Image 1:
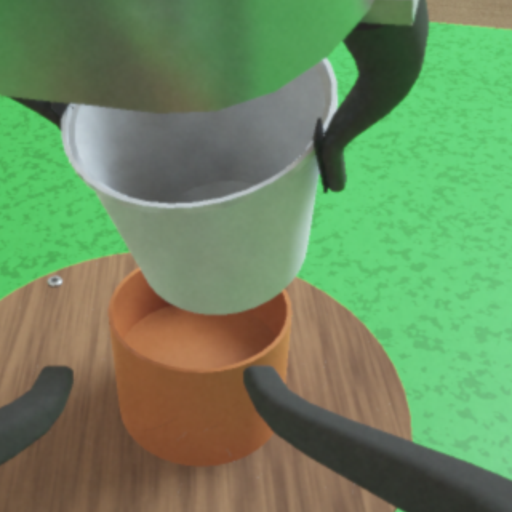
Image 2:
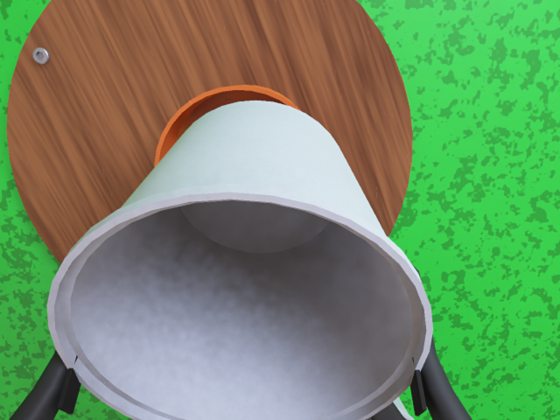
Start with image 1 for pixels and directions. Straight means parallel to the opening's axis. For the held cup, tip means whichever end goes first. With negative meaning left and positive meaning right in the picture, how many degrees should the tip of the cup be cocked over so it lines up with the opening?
-7°
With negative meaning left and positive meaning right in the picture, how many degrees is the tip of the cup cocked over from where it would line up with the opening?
7°
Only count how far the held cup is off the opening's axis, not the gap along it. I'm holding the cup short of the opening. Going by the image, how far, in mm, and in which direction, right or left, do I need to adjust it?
6.4 mm, left
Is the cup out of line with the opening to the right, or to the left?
right
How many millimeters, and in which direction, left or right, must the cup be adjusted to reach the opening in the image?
6.4 mm, left
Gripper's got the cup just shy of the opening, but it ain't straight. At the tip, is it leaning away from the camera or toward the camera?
Away
